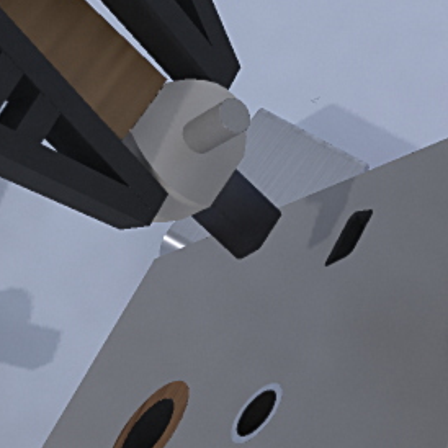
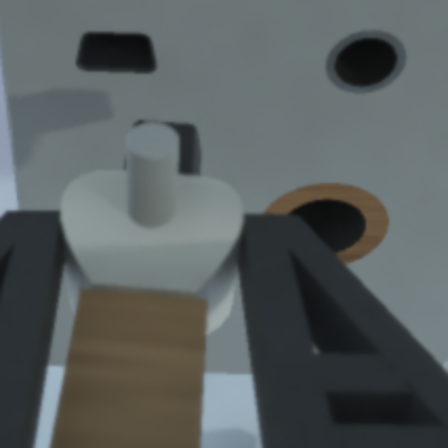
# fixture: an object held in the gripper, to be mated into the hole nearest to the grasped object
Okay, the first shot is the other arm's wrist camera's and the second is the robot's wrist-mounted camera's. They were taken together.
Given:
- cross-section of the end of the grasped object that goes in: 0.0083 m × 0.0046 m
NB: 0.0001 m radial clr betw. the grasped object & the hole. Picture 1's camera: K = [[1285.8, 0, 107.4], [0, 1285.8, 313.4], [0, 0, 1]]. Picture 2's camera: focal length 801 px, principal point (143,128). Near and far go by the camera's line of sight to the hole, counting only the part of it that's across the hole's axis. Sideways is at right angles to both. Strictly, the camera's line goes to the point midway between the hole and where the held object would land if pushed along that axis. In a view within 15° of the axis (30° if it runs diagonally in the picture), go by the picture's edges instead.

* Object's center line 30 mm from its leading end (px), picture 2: (135,384)
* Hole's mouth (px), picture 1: (350,235)
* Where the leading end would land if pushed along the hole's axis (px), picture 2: (166,84)
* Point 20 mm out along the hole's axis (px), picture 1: (238,139)
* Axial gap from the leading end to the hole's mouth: 9.1 mm
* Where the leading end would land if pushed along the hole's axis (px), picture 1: (312,276)
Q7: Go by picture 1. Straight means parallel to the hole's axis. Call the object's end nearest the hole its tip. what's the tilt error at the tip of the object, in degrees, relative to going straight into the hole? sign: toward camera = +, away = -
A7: +2°
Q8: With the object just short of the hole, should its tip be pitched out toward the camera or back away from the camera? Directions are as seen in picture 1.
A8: Back away from the camera
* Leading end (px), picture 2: (164,136)
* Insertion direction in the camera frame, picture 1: [0.76, 0.59, 0.28]
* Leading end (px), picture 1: (262,234)
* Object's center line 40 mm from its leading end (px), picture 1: (35,20)
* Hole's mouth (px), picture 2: (116,52)
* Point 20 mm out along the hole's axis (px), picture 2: (103,177)
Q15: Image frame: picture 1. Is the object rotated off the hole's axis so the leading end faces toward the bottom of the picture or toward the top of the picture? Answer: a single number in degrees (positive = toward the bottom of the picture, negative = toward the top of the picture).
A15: 3
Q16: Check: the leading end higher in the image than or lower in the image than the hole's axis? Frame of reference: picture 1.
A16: Lower
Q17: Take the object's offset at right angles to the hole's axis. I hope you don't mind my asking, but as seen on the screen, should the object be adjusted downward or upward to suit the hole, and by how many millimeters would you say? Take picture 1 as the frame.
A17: Upward, 7.3 mm
